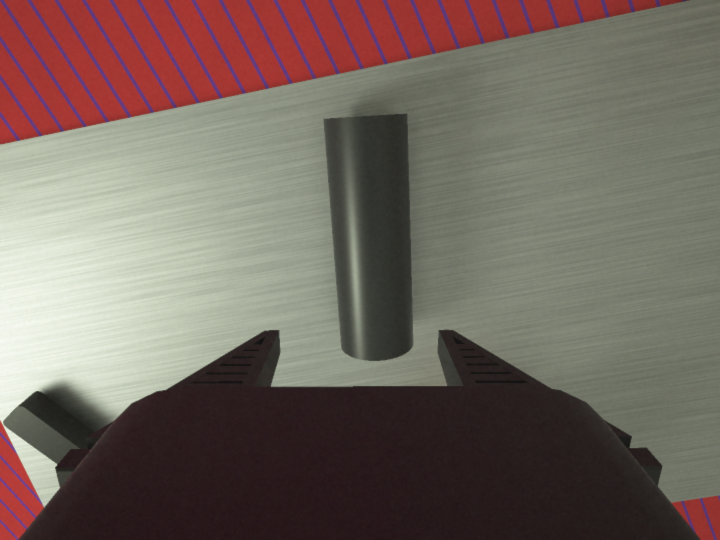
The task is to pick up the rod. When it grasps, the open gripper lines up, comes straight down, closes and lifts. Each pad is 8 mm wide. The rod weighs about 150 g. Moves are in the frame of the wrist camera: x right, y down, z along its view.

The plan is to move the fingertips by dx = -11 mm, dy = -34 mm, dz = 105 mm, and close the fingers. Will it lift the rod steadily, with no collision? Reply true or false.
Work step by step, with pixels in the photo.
Open fingertips: (292, 247) and (384, 246)
Their height above the table: 24 mm
Way in: a finger hits the rod at (386, 263).
Answer: false
